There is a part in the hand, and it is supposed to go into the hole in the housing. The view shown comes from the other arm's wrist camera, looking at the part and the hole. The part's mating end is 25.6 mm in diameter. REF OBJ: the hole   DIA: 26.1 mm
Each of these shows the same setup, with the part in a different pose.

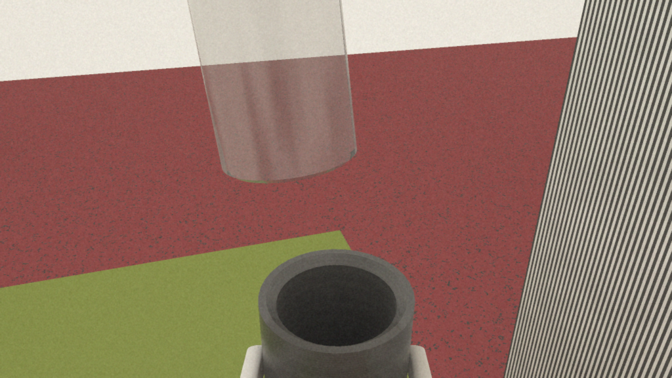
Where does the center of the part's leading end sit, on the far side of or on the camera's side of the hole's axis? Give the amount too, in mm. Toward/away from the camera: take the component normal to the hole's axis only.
far side, 2.7 mm
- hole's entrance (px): (336, 294)

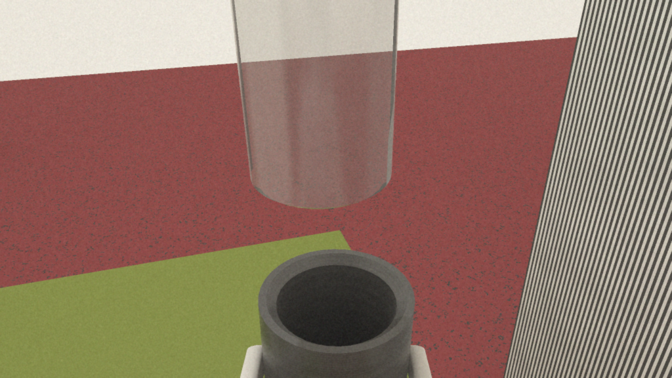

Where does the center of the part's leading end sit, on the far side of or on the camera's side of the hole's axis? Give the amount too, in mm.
camera's side, 2.0 mm
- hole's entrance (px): (336, 294)

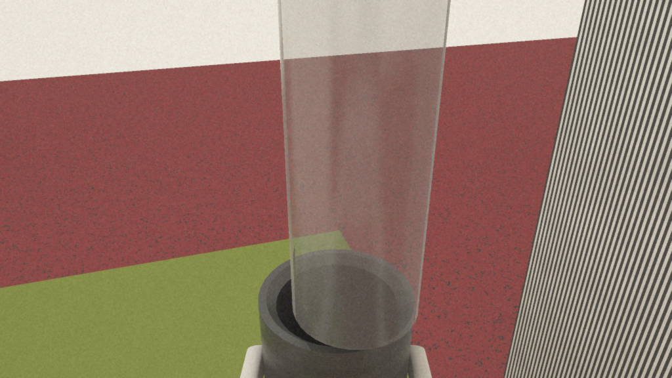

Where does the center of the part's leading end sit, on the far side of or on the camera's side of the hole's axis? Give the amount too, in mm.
camera's side, 4.8 mm
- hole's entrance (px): (336, 294)

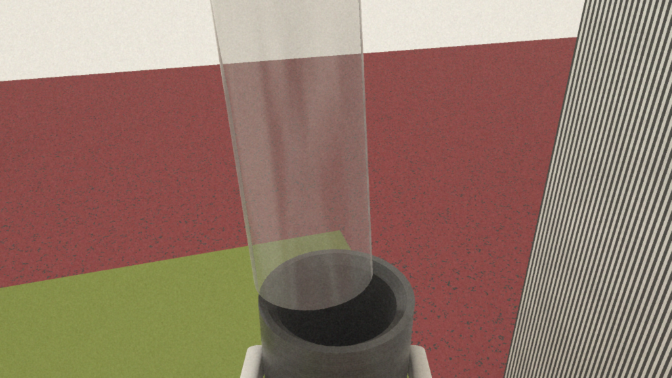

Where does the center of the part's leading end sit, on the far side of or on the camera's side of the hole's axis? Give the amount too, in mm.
far side, 2.6 mm
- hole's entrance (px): (336, 294)

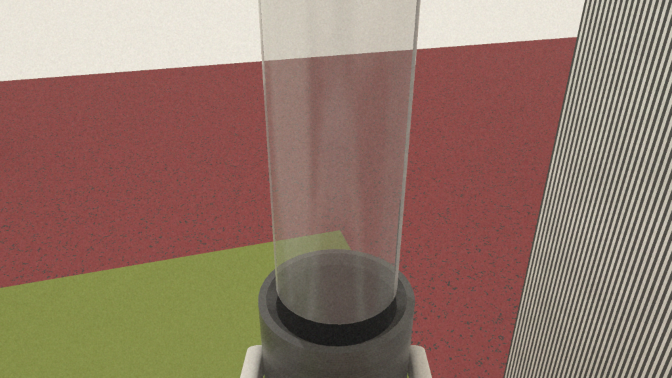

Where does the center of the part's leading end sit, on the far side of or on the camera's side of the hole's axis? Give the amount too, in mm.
0.0 mm
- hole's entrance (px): (336, 294)

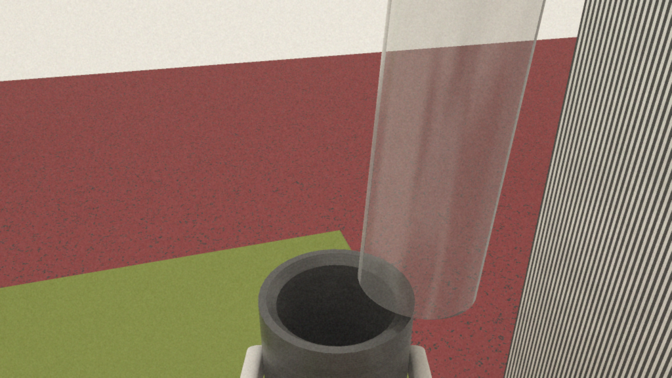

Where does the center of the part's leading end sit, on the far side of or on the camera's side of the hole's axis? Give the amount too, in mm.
far side, 4.0 mm
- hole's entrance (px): (336, 294)

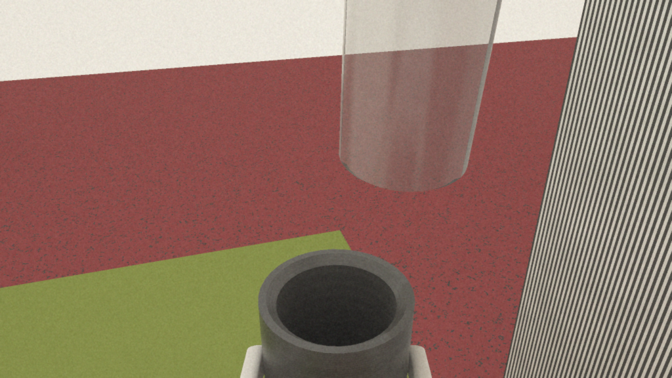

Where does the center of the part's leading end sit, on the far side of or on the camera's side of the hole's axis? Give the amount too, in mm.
far side, 8.6 mm
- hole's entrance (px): (336, 294)

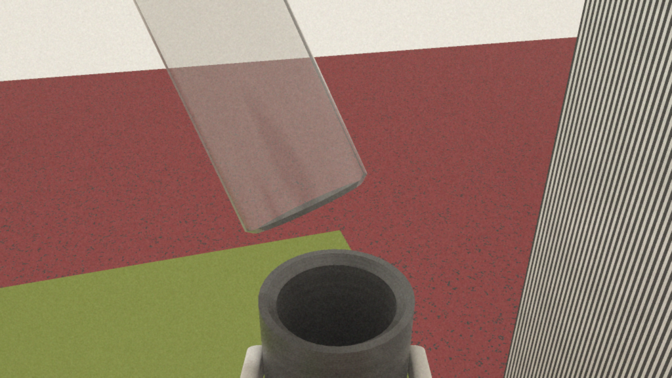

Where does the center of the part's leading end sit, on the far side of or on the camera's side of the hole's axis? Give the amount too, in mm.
camera's side, 1.3 mm
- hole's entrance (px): (336, 294)
